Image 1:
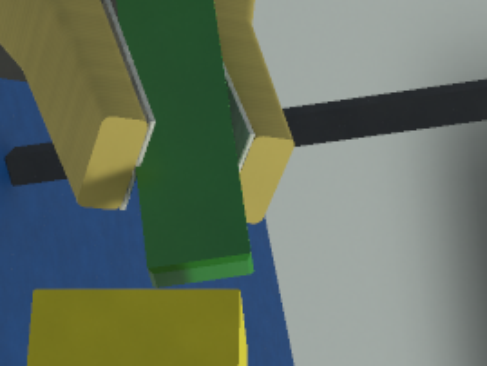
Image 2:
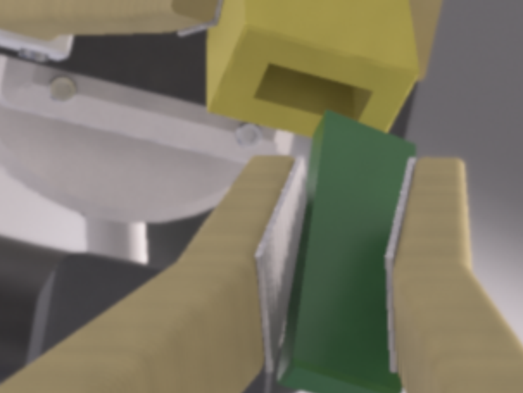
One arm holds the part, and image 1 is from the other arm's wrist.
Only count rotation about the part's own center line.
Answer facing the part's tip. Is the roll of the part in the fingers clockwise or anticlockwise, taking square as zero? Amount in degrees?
Anticlockwise, 28.0°
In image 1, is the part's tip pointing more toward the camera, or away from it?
Toward
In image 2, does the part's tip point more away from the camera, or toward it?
Away
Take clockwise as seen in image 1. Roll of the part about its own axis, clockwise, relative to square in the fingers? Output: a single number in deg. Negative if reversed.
-28.0
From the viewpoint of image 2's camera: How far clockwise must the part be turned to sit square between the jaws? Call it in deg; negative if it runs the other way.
-28.0
